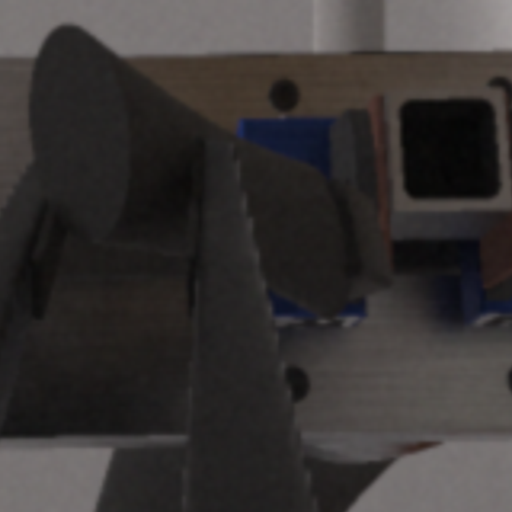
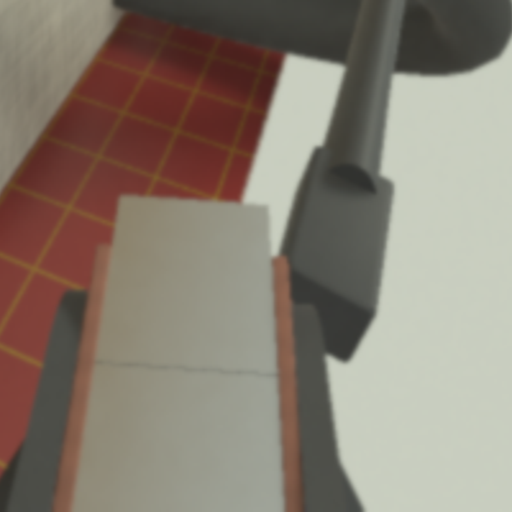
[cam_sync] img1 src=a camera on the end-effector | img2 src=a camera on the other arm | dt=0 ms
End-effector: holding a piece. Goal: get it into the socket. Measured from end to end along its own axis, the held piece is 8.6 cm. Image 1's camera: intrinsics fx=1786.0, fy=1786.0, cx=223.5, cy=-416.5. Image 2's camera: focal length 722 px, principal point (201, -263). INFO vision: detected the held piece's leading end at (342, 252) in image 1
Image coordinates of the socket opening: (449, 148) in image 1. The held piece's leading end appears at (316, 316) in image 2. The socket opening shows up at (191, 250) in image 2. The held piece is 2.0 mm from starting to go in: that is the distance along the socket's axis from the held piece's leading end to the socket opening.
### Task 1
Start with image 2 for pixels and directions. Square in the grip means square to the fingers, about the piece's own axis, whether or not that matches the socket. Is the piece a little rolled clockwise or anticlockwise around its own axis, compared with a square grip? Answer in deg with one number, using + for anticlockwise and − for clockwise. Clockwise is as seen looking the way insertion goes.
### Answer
11
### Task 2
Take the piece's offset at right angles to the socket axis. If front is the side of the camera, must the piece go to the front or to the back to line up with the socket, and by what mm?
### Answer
To the front, 13 mm.
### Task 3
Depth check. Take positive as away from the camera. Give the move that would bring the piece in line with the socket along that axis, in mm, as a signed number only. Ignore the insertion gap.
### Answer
-13
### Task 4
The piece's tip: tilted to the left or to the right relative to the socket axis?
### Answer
Left
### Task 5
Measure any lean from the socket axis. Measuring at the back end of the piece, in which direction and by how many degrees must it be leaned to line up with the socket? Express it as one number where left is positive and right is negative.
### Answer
+19°
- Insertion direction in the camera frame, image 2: [-0.04, 0.36, -0.93]
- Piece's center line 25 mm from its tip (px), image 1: (287, 226)
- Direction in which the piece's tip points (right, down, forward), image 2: [-0.36, 0.32, -0.88]
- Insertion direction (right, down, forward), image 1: [-0.02, 0.46, 0.89]
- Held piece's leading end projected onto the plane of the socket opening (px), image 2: (318, 336)
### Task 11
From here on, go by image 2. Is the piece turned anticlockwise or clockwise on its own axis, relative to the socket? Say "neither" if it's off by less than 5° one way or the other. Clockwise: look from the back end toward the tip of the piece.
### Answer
Anticlockwise
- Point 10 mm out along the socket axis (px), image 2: (196, 161)
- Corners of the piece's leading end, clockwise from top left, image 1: (293, 220), (372, 198), (393, 286), (312, 307)
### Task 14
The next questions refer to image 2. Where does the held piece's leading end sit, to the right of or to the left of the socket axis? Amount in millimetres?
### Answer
13 mm right
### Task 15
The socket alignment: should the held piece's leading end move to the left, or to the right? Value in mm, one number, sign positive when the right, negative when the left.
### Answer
-13
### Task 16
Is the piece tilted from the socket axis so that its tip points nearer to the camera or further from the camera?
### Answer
Nearer
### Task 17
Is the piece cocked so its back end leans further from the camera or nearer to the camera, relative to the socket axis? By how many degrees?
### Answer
2° further
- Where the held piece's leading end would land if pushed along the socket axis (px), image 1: (341, 254)
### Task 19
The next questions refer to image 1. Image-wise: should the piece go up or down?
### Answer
Up
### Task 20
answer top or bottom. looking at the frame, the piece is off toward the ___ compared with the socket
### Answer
bottom
